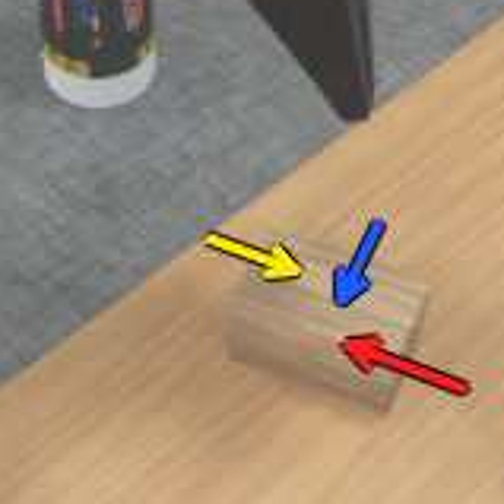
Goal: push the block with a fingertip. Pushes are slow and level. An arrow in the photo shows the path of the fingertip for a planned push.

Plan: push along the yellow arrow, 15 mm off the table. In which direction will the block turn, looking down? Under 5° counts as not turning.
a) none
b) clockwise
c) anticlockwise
b
